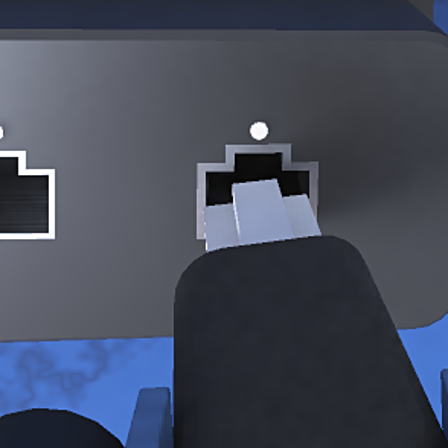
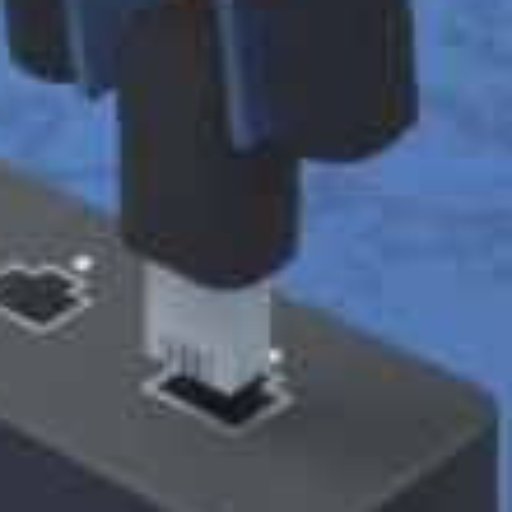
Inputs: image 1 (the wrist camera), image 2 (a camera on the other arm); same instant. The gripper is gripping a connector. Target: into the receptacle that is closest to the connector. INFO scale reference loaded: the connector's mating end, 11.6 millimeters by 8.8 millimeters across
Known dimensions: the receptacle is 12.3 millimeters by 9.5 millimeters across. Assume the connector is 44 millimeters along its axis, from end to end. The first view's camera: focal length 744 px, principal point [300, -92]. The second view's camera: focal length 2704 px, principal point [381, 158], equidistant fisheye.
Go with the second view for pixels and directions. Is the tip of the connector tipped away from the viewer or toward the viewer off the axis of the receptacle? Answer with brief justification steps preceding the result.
Tip at [207, 361]
30 mm back along its center line: [209, 121]
If it were straight, that would be at [191, 115]
The difference has a component of 6.7 px toward the viewer
At about 4.77 px/mm, that's 6.7 / 4.77 = 1.4 mm
Its tail end leans asin(1.4 / 30) = 3° that way, so its tip points away from the viewer
Answer: away
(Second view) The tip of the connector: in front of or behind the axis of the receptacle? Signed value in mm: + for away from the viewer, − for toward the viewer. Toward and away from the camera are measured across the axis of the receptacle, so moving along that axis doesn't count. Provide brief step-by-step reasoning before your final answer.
The second view: tip at [207, 361], receptacle at [217, 393]
The first view: tip at [256, 227], receptacle at [257, 200]
Let g be the gap along the axis, d the offset away from the second view's camera, and s the offset to the right in the second view
s ≈ -0.8 mm
In the second view it looks 3.5 mm out along the axis: 0.82 g + 0.57 d = 3.5
In the first view it looks 2.8 mm out along the axis: 0.44 g - 0.67 d - 0.59 s = 2.8
Solving: g = 4.6 mm, d = -0.5 mm
Answer: -0.5
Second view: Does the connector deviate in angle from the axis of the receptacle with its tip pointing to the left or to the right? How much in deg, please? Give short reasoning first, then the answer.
Tip at [207, 361]
30 mm back along its center line: [209, 121]
If it were straight, that would be at [191, 115]
The difference has a component of 17.4 px to the right
At about 9.9 px/mm, that's 17.4 / 9.9 = 1.8 mm
Its tail end leans asin(1.8 / 30) = 3° that way, so its tip points to the left
Answer: 3° left
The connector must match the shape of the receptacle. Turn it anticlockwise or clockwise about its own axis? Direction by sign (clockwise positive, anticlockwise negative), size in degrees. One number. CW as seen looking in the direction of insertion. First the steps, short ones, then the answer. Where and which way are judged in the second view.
Across its tip, its midline runs from [166, 340] to [249, 382]
Matched to the receptacle, that would run from [168, 338] to [246, 384]
So it's rolled about 4° anticlockwise
Answer: 4
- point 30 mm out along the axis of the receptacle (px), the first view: [269, 379]
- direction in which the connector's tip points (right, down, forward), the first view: [-0.16, -0.07, 0.98]
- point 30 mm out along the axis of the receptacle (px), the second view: [201, 151]
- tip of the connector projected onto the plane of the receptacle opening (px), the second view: [209, 396]
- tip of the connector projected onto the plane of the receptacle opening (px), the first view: [255, 208]
